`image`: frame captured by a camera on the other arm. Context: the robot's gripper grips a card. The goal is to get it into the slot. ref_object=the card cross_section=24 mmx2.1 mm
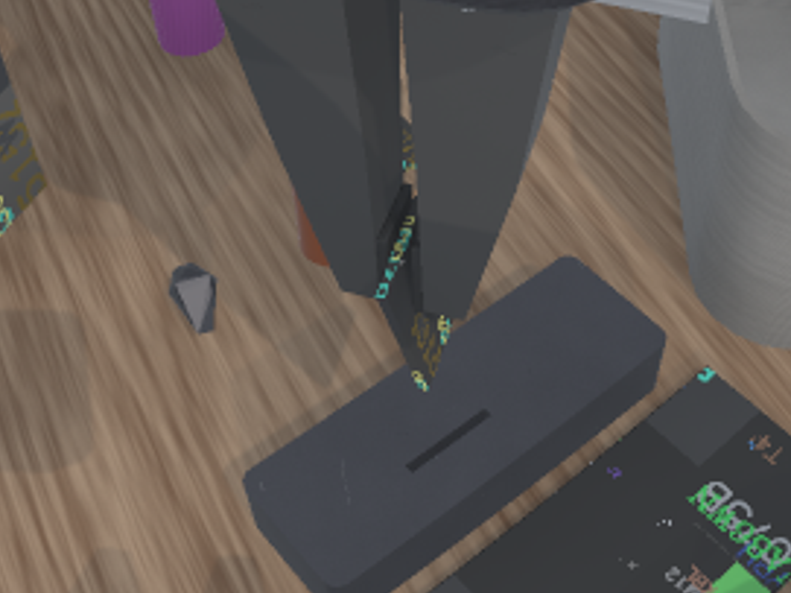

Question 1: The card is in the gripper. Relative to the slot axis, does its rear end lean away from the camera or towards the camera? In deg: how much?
1 degree towards
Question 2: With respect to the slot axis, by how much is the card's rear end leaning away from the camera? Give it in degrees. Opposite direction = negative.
-1
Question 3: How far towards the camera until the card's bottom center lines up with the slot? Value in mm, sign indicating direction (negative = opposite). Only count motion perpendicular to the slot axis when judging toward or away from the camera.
-1.1
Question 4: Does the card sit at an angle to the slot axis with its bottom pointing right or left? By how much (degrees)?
13 degrees right
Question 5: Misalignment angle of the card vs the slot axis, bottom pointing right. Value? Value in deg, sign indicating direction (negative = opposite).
13
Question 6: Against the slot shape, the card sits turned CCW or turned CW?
CCW
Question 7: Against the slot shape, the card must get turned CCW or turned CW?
CW
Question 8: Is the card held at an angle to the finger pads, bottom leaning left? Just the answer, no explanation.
no
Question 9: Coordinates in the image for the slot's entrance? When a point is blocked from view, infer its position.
(448,440)
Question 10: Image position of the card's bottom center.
(441,340)
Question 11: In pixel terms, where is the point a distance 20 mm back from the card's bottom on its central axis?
(417,282)
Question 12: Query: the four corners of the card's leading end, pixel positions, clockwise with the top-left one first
(453,293), (462,294), (429,390), (419,389)
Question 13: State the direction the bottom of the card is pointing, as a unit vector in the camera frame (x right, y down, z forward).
[0.26, 0.61, 0.75]
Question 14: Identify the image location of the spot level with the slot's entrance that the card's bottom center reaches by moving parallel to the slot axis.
(443,444)
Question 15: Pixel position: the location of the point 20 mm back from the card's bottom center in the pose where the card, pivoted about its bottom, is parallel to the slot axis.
(440,278)
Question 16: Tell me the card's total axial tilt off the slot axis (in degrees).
13
